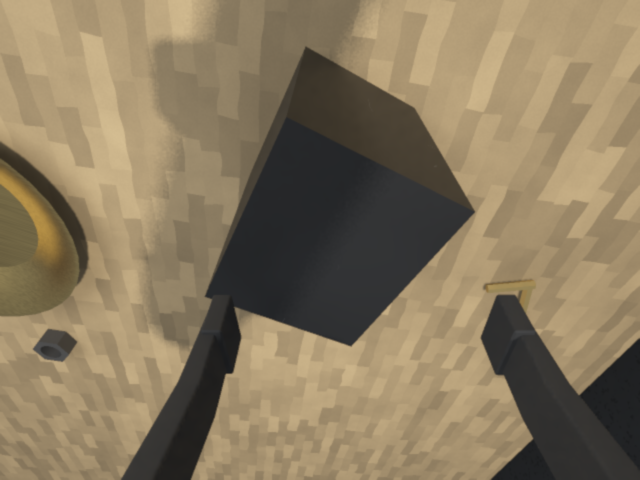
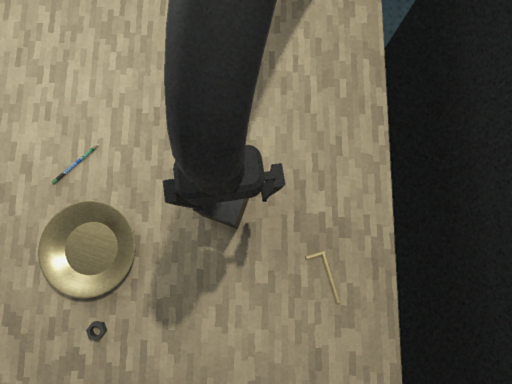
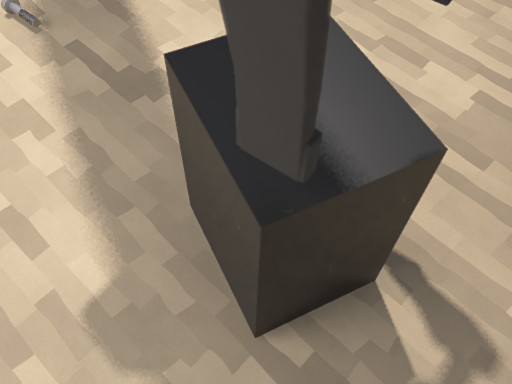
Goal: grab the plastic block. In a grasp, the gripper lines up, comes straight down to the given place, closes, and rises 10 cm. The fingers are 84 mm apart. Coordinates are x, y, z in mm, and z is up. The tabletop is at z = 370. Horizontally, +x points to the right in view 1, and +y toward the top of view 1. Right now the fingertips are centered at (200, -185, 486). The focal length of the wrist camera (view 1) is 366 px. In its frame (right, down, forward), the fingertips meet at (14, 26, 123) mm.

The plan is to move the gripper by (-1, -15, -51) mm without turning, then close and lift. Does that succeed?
No

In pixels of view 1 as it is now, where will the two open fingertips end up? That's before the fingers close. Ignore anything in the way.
(260, 254) and (439, 253)

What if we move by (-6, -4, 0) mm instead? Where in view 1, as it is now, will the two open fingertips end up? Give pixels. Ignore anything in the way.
(220, 323) and (465, 323)

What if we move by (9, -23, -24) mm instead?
(276, 309) and (474, 309)

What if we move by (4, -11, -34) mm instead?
(266, 273) and (462, 272)
